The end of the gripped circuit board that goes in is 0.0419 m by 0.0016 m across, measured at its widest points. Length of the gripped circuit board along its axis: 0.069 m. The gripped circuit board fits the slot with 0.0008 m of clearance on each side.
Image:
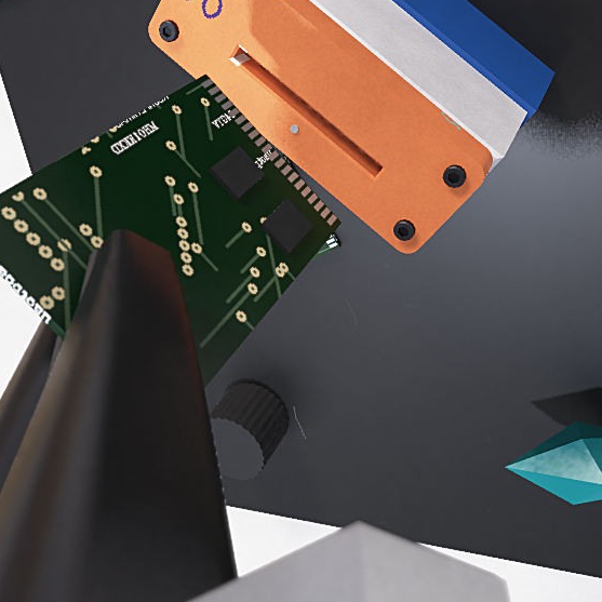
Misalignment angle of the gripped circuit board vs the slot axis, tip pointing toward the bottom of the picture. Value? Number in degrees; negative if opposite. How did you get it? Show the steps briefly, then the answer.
Tip at [272, 150]
50 mm back along its center line: [135, 266]
If it were straight, that would be at [140, 248]
The difference has a component of 20.4 px toward the bottom of the picture
At about 5.64 px/mm, that's 20.4 / 5.64 = 3.6 mm
Its back end leans asin(3.6 / 50) = 4° that way, so its tip points toward the top of the picture
Final answer: -4
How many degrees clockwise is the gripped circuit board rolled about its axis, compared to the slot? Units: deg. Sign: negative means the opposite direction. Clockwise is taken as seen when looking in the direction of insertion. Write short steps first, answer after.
Across its tip, its midline runs from [205, 76] to [339, 223]
Matched to the slot, that would run from [197, 87] to [348, 214]
So it's rolled about 9° clockwise
Final answer: 9
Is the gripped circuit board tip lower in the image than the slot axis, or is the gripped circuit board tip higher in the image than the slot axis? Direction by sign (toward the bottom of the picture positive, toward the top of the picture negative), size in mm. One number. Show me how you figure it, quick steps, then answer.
Tip at [272, 150], slot at [306, 112]
Gap along the axis ≈ 20.8 mm
Pushed straight in, it lands at [309, 123]
Its miss has a component of 10.1 px toward the bottom of the picture
Scale that way ≈ 4.21 px/mm
Offset = 10.1 / 4.21 = 2.4 mm
Final answer: 2.4
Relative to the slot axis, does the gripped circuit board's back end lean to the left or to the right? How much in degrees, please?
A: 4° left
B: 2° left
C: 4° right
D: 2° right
B
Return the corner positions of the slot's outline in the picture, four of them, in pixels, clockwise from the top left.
[238, 47], [382, 168], [374, 178], [232, 58]
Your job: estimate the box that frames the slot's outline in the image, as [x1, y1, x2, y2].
[232, 47, 382, 178]
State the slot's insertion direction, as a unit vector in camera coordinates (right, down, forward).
[0.42, -0.43, 0.80]
